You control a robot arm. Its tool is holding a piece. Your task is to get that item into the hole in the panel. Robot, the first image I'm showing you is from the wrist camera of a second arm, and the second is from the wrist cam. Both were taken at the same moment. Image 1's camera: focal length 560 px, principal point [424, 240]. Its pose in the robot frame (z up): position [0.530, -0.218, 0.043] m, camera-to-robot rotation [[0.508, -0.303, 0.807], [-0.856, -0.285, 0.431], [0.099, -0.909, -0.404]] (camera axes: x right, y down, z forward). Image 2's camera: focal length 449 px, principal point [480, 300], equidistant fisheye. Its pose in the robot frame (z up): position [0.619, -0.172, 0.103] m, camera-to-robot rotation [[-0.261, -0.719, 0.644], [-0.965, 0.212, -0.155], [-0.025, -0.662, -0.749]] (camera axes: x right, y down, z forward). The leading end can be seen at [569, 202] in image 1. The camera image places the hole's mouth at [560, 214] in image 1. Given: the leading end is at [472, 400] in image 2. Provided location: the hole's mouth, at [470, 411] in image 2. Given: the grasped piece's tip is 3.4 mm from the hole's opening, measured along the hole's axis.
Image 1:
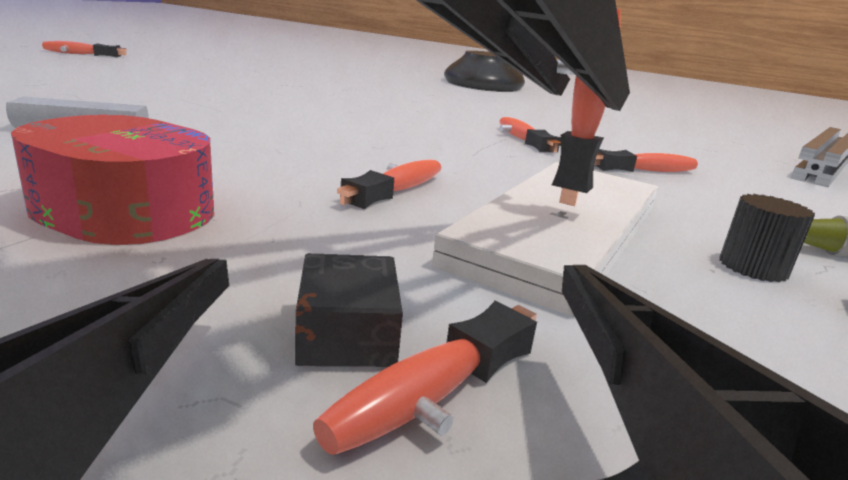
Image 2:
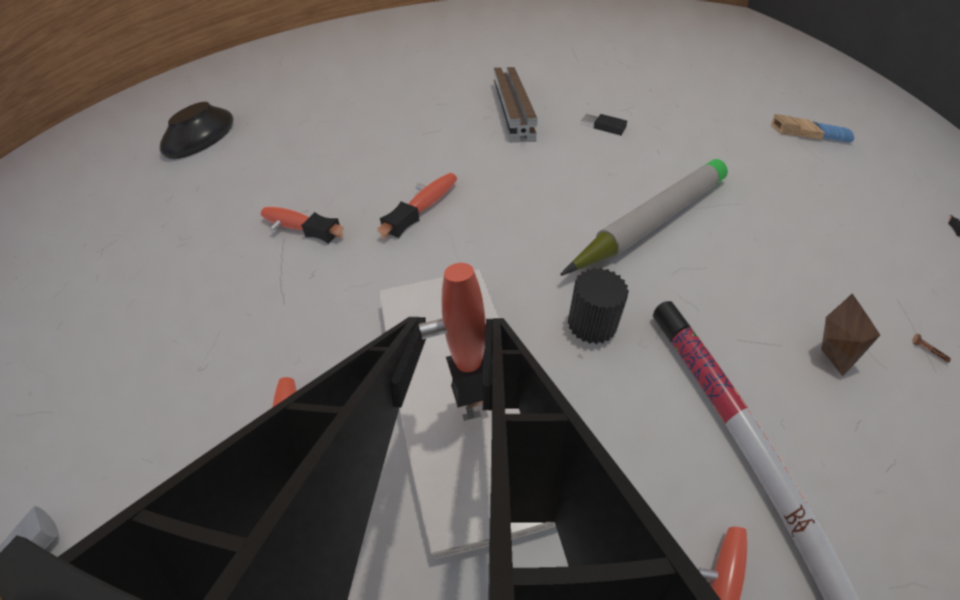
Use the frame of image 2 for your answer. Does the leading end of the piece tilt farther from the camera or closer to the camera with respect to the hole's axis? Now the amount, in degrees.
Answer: 0.2 degrees farther
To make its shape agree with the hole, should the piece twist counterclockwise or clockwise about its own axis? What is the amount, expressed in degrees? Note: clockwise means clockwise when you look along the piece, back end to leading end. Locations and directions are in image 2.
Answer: 1.5 degrees clockwise
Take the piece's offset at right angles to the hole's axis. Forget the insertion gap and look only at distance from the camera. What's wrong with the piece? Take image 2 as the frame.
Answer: Too far from the camera.
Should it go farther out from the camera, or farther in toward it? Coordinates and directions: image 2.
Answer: Farther in toward the camera, 1.6 mm.
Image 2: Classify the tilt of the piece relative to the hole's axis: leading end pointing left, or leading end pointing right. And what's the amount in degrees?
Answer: 0.9 degrees right
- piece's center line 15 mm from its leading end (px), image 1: [579, 149]
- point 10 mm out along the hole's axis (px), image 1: [568, 179]
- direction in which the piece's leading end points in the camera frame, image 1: [-0.09, 0.91, 0.40]
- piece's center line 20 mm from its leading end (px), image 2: [468, 360]
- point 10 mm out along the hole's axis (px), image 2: [468, 393]
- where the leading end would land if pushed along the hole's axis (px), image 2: [473, 405]
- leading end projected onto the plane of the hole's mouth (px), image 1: [566, 213]
